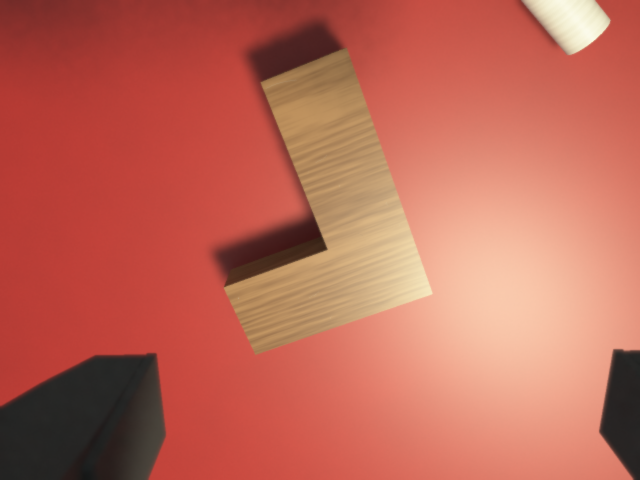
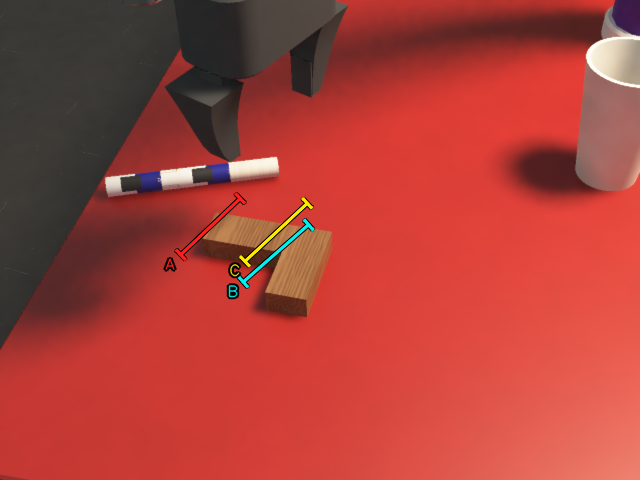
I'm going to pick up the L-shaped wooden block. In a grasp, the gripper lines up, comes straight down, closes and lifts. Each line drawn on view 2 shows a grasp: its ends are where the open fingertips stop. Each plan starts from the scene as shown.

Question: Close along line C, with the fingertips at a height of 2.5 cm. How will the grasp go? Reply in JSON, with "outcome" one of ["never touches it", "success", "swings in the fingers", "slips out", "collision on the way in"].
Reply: {"outcome": "never touches it"}

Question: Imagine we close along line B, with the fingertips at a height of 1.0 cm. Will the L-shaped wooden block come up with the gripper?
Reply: Yes
